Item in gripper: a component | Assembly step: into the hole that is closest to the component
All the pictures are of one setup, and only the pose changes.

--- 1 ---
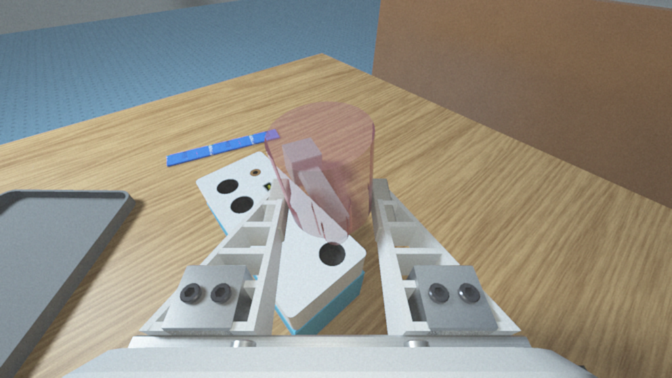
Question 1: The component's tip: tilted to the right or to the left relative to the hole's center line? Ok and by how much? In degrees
5.9° right
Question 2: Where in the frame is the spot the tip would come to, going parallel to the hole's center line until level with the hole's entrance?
(335, 253)
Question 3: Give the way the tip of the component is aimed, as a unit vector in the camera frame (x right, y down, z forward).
[0.11, 0.63, 0.77]

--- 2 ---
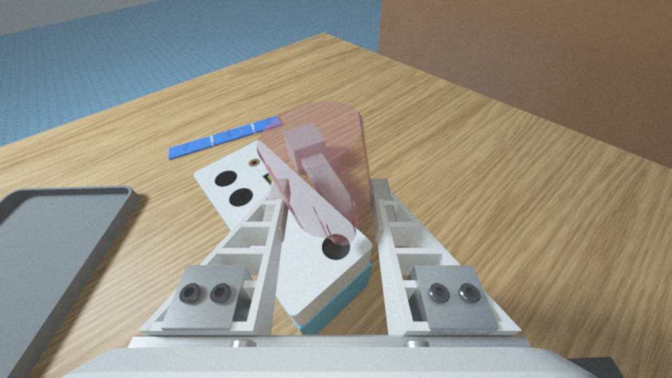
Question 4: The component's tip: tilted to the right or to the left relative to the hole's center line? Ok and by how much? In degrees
9.4° right
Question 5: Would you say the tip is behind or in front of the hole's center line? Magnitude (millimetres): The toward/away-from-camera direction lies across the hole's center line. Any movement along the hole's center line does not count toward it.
1 mm behind
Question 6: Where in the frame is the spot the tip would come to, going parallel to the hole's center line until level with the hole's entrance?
(343, 244)
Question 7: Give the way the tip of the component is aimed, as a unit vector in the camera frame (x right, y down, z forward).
[0.21, 0.64, 0.74]

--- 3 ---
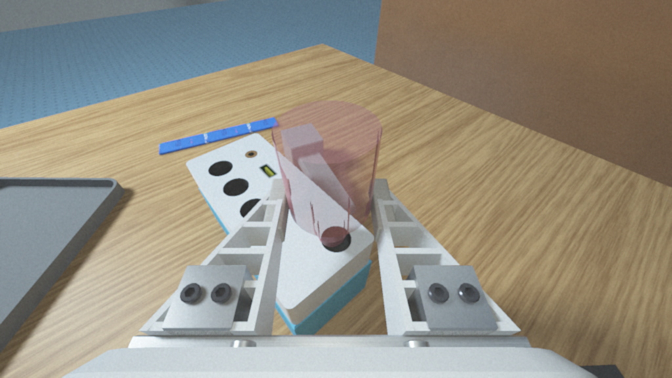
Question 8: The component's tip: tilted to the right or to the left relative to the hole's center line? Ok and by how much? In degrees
1.7° right
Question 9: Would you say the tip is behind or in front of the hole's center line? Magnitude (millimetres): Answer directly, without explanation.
1 mm behind
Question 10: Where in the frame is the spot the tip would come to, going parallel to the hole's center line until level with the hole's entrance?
(331, 237)
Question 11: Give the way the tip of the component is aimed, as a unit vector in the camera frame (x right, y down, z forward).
[0.03, 0.67, 0.74]

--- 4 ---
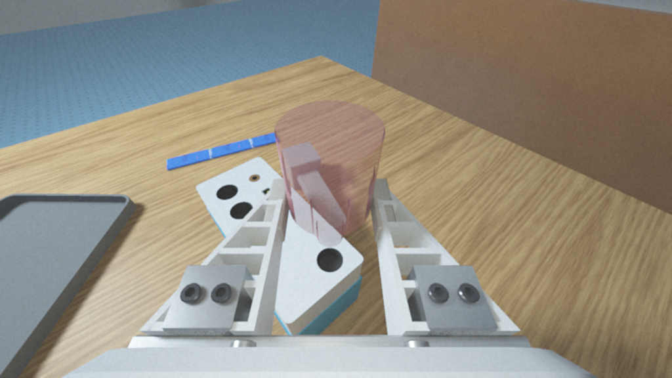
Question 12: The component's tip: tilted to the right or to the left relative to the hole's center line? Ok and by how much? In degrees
0.0°
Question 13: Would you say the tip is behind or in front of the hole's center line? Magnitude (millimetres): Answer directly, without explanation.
0 mm
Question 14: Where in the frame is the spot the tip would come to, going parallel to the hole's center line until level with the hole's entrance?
(329, 259)
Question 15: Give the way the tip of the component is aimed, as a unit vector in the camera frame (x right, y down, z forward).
[0.00, 0.68, 0.74]

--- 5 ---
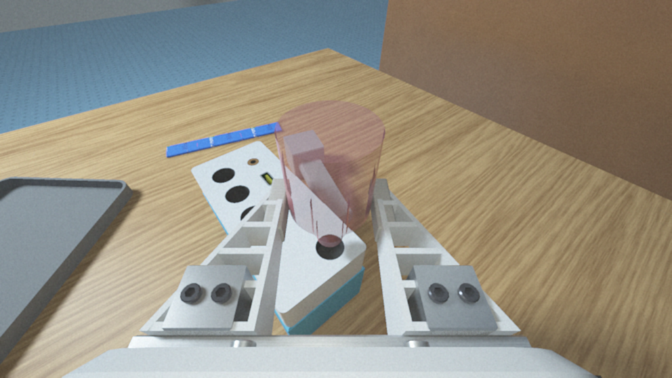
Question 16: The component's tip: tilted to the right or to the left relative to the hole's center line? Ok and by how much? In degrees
0.0°
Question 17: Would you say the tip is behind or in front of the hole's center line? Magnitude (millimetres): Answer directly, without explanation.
0 mm
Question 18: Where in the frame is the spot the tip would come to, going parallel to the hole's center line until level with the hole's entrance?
(329, 246)
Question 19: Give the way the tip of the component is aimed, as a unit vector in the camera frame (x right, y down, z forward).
[0.00, 0.68, 0.74]

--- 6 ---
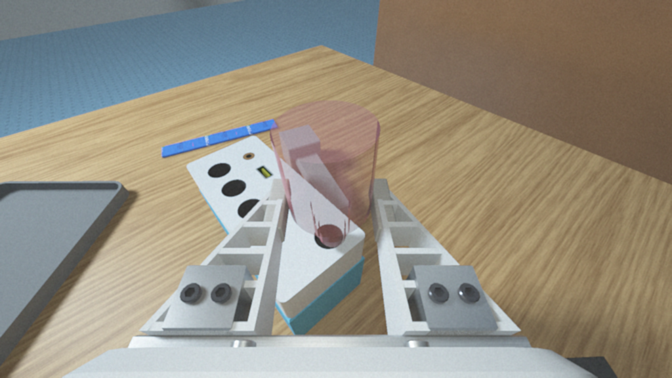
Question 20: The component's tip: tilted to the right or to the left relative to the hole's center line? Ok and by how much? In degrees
1.7° right
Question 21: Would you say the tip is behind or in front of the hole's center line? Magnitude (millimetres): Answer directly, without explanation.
4 mm in front
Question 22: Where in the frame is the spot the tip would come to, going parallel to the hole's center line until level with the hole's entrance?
(332, 241)
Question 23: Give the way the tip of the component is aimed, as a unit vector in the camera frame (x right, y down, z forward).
[0.05, 0.67, 0.74]
